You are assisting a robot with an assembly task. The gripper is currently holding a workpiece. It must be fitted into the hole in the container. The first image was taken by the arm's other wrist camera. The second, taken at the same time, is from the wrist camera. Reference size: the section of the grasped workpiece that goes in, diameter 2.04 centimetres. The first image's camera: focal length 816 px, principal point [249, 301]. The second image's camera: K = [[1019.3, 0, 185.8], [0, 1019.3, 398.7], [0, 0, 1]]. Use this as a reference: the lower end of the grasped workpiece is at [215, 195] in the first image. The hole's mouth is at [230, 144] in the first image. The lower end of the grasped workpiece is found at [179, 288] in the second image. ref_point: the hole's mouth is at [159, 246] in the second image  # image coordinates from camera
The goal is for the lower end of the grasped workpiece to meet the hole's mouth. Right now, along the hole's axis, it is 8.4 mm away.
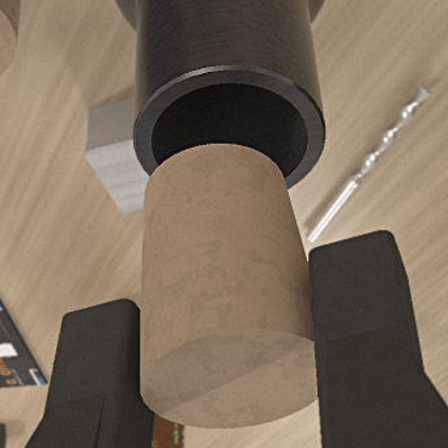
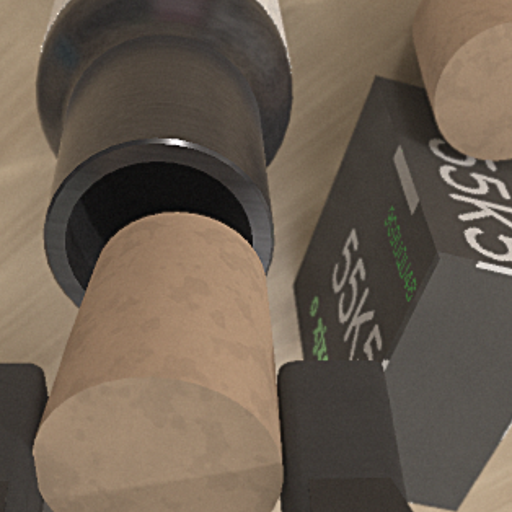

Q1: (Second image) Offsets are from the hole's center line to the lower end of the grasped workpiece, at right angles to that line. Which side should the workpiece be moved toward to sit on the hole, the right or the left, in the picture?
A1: left
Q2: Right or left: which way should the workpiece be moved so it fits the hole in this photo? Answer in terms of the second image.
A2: left
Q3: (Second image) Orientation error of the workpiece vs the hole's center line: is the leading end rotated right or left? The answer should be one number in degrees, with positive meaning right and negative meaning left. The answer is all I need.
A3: +4
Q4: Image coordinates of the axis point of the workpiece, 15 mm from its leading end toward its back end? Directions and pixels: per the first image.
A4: [226, 287]
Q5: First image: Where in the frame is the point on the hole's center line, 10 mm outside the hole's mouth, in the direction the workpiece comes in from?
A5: [232, 200]
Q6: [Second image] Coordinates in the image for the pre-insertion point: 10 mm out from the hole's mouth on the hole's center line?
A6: [157, 297]
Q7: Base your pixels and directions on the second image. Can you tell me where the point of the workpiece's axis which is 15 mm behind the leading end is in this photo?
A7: [169, 377]
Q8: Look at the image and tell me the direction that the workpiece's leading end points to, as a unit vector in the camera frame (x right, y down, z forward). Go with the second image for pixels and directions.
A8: [0.07, -0.65, 0.76]
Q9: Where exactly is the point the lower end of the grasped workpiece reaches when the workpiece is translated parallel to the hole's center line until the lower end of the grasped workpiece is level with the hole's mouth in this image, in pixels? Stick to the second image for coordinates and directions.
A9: [180, 246]
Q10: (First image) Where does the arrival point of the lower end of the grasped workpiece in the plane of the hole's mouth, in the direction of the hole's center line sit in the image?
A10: [213, 149]
